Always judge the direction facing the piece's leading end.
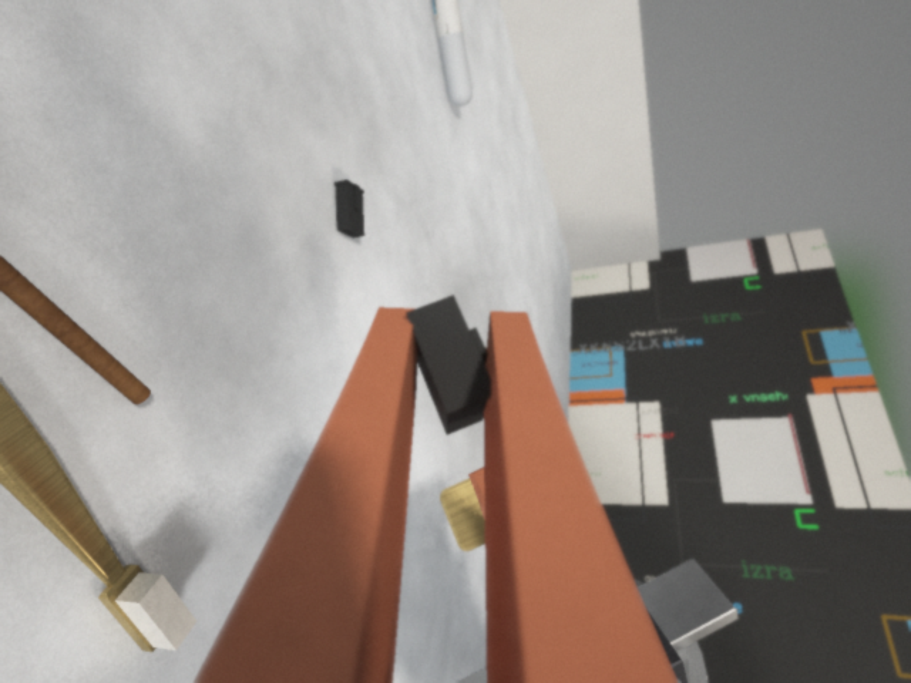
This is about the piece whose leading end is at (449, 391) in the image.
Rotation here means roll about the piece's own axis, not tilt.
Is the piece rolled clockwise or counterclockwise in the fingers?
clockwise
